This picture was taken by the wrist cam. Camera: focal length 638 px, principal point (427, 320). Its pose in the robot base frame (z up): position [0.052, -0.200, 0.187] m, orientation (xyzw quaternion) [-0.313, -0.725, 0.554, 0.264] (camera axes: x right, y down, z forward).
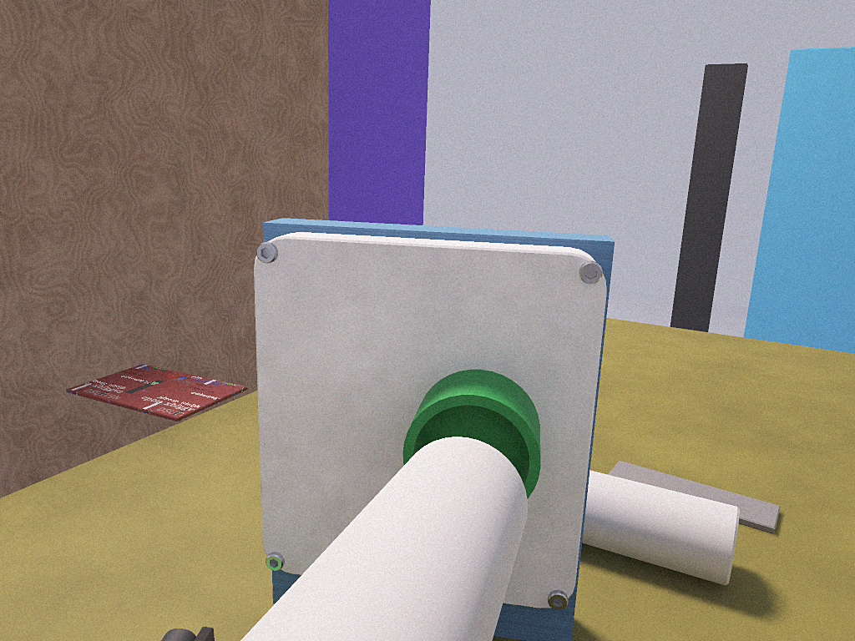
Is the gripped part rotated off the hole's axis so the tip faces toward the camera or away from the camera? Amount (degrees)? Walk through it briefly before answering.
Tip at (461, 501)
50 mm back along its center line: (404, 601)
If it were straight, that would be at (431, 638)
The difference has a component of 25.3 px toward the camera
At about 4.55 px/mm, that's 25.3 / 4.55 = 5.6 mm
Its tail end leans asin(5.6 / 50) = 6° that way, so its tip points away from the camera
Answer: 6° away

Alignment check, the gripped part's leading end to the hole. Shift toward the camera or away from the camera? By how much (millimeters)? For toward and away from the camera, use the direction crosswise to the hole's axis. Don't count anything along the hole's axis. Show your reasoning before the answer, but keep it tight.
Tip at (461, 501), hole at (470, 459)
Gap along the axis ≈ 23.9 mm
Pushed straight in, it lands at (470, 460)
Its miss has a component of 0.1 px away from the camera
Scale that way ≈ 3.08 px/mm
Offset = 0.1 / 3.08 = 0.0 mm
Answer: 0.0 mm

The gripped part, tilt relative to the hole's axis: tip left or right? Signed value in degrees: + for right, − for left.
7

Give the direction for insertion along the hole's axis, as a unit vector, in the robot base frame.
[-0.84, -0.54, 0.00]

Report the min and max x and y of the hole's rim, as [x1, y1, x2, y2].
[413, 405, 529, 512]

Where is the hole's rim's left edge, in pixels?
(414, 446)

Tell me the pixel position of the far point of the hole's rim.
(459, 510)

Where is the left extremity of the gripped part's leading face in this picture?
(400, 482)

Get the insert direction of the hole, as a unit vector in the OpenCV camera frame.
[0.16, -0.24, 0.96]

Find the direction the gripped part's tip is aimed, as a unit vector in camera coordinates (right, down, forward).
[0.26, -0.10, 0.96]

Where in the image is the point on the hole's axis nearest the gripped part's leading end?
(461, 500)
